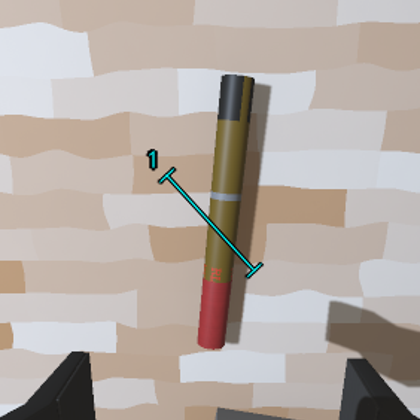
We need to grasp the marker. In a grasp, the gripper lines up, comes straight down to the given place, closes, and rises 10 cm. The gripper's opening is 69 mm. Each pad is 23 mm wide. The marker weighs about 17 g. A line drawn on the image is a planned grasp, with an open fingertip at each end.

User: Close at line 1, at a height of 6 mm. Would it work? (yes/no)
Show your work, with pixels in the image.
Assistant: Open fingertips: (166, 175) and (254, 270)
Way in: clear.
The fingers overlap it by 10 mm from their tips.
Width at the pads: 37 mm
Once gripped, the pads press on it head-on.
Weight: about 17 g
Center of mass: (223, 225), 6 mm horizontally from the middle of where it's gripped
The pads can hold that.
Answer: yes
